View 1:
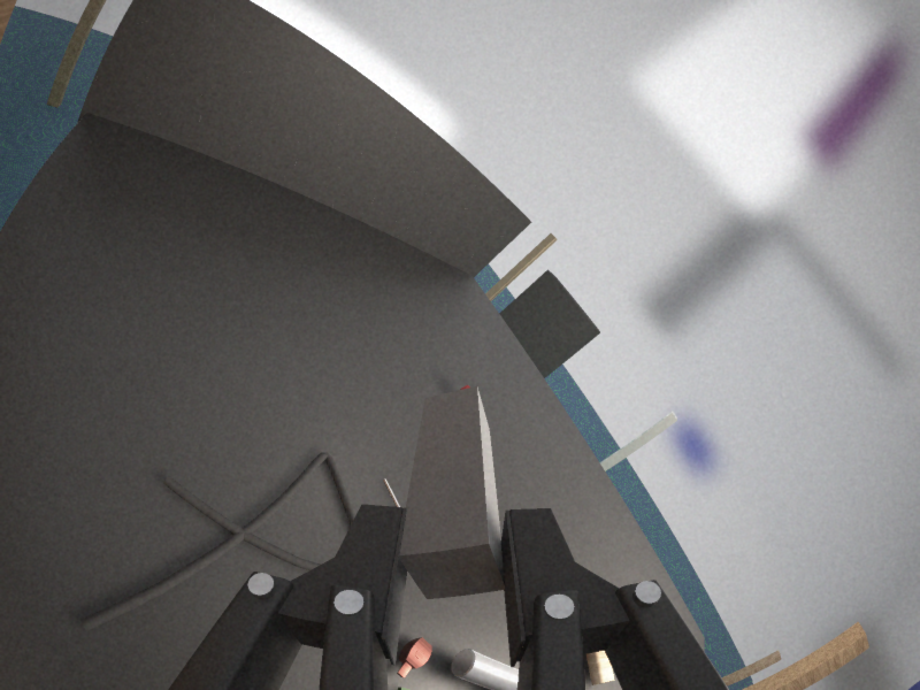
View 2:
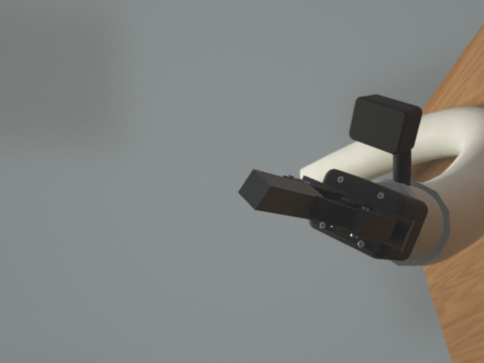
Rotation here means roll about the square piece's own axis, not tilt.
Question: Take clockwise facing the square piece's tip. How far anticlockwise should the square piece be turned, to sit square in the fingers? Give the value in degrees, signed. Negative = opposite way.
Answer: 16
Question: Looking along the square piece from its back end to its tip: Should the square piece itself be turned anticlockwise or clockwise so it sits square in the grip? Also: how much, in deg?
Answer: 16 deg clockwise
